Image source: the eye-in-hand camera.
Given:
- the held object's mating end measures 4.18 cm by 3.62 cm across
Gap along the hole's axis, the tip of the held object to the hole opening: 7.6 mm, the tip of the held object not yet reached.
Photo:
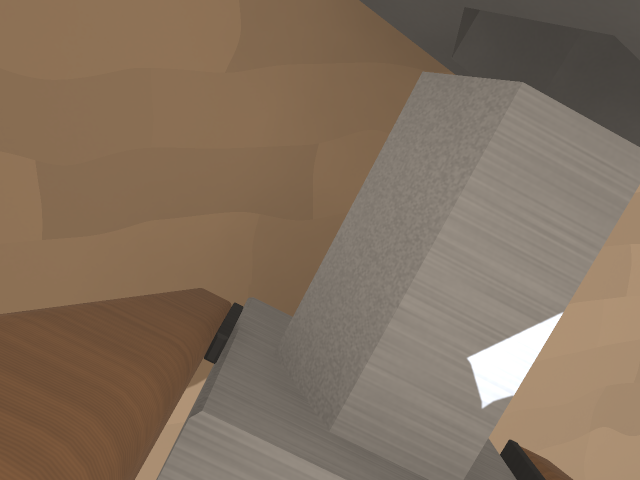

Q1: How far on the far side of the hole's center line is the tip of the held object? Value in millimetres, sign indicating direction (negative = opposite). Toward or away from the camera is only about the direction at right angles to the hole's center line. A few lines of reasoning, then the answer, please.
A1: Leading end at [530, 131], hole at [559, 87]
Gap along the axis ≈ 7.6 mm
Pushed straight in, it lands at [555, 91]
Its miss has a component of 4.6 px further from the camera
Scale that way ≈ 2.37 px/mm
Offset = 4.6 / 2.37 = 1.9 mm
Final answer: 1.9
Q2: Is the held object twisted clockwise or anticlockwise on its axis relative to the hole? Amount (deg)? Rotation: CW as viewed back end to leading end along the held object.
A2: 17° anticlockwise
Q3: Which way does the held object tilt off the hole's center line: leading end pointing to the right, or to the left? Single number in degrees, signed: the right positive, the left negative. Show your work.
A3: Leading end at [530, 131]
50 mm back along its center line: [389, 383]
If it were straight, that would be at [378, 378]
The difference has a component of 11.7 px to the right
At about 5.79 px/mm, that's 11.7 / 5.79 = 2.0 mm
Its back end leans asin(2.0 / 50) = 2° that way, so its leading end points to the left
Final answer: -2
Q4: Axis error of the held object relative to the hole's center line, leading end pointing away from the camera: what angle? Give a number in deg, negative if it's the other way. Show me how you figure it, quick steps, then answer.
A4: If it were straight, the held object would be seen about 74° from end-on
It's seen about 76° from end-on
Its back end leans 76 - 74 = 2° further from the camera, so its leading end points nearer to the camera
Final answer: -2
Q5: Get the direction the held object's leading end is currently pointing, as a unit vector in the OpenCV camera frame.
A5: [0.46, -0.88, -0.11]
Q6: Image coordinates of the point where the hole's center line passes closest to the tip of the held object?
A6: [534, 129]
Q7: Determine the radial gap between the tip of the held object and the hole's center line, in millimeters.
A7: 2.0
